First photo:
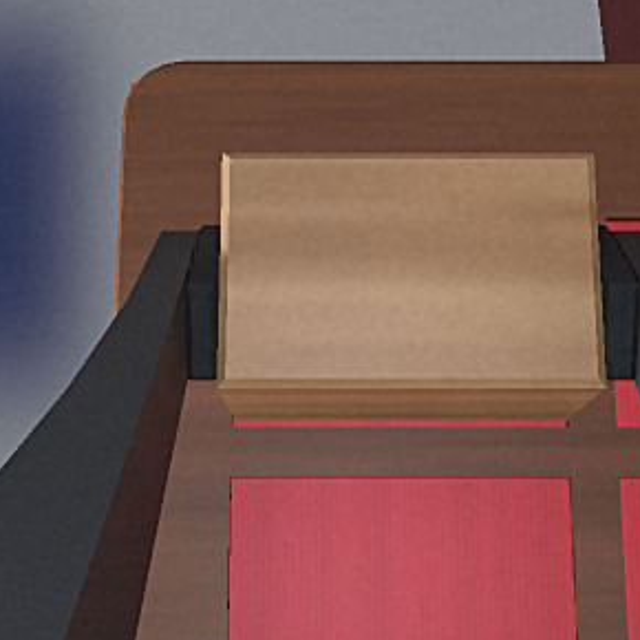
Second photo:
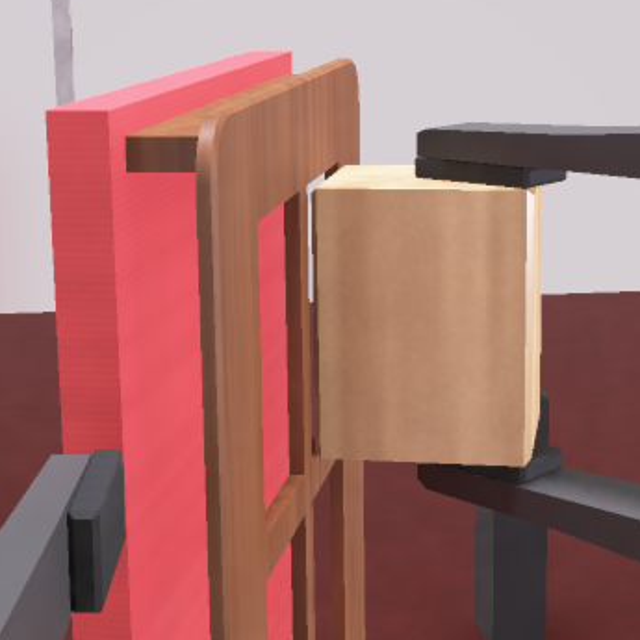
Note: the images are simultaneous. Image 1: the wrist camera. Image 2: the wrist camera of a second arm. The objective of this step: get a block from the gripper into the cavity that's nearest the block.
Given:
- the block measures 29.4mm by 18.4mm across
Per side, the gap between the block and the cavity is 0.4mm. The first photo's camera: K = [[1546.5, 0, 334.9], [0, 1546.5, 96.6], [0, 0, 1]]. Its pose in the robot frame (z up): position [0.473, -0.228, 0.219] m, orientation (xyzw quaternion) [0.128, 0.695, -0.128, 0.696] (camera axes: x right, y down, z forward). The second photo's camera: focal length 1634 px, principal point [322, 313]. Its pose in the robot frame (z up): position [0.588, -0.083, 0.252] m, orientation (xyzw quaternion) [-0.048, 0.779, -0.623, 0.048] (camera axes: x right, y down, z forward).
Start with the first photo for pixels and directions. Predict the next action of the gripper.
It's lined up and straight, so push it straight in.
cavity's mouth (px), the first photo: [398, 320]
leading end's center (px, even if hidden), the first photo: [398, 318]
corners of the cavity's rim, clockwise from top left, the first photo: [235, 217], [559, 217], [568, 427], [231, 427]
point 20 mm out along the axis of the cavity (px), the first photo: [408, 276]
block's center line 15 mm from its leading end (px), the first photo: [405, 286]
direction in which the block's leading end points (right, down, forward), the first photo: [0.00, 0.31, 0.95]
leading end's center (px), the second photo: [327, 307]
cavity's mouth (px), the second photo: [326, 307]
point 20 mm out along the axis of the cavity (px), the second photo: [506, 311]
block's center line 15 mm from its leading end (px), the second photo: [462, 310]
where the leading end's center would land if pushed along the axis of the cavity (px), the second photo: [326, 307]
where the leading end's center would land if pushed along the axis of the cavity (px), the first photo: [398, 318]
